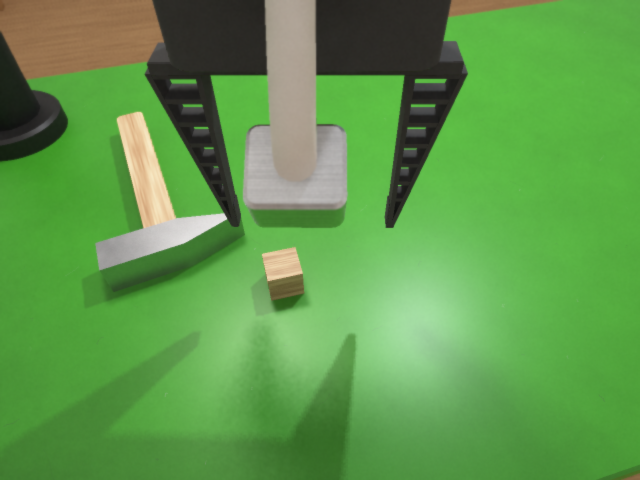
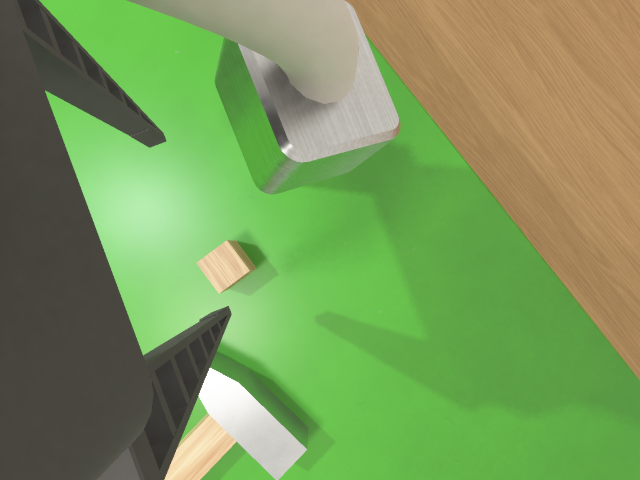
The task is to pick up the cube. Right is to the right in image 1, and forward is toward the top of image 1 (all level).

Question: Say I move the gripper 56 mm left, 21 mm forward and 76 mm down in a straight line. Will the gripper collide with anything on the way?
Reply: Yes.
